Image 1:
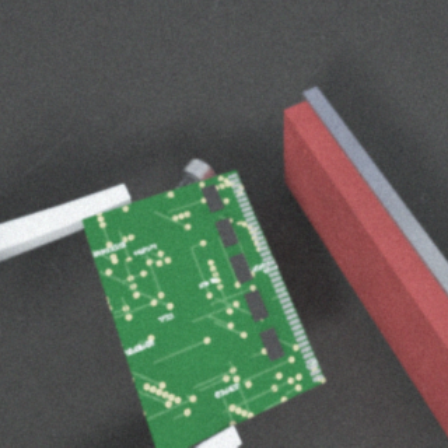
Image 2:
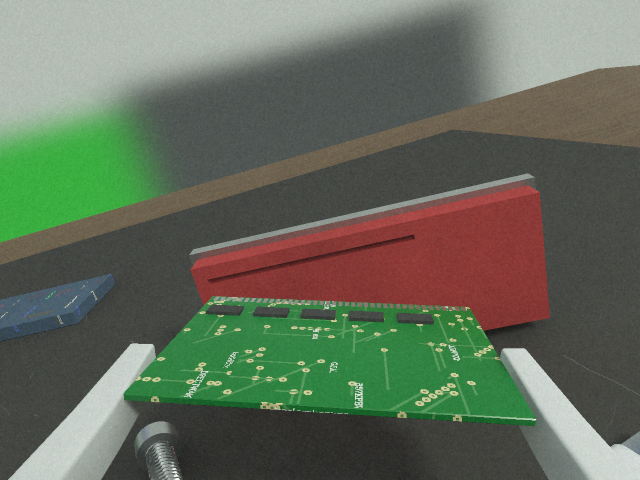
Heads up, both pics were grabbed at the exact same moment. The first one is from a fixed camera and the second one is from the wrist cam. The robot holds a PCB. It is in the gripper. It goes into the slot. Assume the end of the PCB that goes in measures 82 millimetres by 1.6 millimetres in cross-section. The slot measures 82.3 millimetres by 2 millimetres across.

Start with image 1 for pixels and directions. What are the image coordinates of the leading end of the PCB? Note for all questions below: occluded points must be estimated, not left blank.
(278, 270)
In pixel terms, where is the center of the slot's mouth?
(342, 205)
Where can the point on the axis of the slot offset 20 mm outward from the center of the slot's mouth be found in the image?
(296, 228)
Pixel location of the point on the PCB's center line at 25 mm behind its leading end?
(213, 295)
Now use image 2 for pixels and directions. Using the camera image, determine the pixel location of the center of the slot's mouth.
(309, 259)
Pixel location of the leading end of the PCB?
(337, 303)
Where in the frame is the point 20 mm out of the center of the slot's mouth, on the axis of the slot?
(306, 282)
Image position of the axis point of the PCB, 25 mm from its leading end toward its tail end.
(332, 337)
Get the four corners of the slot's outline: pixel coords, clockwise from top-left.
(211, 278), (410, 235), (411, 240), (212, 283)
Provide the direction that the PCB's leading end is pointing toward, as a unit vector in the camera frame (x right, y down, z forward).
[0.09, -0.23, 0.97]
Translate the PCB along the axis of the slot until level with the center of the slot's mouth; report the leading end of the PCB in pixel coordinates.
(336, 263)
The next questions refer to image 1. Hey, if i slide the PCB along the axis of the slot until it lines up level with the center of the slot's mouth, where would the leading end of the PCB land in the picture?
(355, 230)
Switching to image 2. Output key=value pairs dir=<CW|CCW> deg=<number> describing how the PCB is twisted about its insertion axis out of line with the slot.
dir=CW deg=14
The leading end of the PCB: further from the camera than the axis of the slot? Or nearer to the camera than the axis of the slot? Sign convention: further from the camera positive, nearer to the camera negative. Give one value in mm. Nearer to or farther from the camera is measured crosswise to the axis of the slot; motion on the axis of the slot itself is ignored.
1.0
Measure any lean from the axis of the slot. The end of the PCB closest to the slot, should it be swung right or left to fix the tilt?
It should be swung left.
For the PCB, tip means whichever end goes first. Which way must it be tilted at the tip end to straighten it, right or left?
left
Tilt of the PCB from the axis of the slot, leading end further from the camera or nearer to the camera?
further
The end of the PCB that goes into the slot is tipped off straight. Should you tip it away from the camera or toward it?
toward
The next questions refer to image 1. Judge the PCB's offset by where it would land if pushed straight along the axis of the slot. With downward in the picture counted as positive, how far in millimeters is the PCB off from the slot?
+10.5 mm
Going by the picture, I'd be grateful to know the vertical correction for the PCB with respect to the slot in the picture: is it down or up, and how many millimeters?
Up, 10.5 mm
